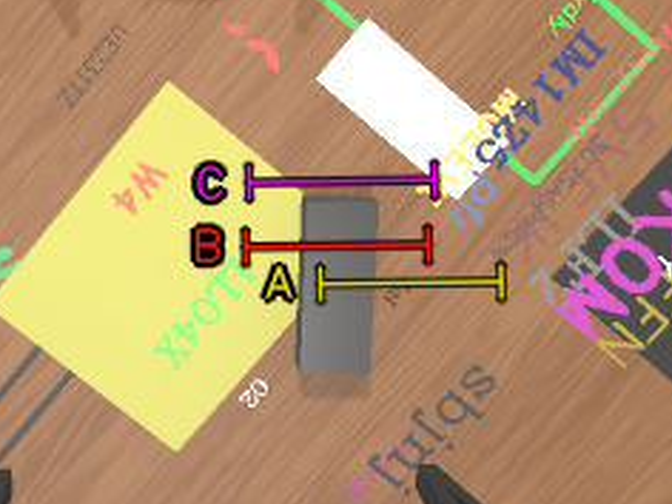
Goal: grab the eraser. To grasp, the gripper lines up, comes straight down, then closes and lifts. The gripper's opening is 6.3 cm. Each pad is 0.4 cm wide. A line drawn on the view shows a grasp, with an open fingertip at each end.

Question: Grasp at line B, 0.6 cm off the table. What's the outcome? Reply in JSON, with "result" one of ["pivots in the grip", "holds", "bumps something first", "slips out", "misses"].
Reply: {"result": "holds"}
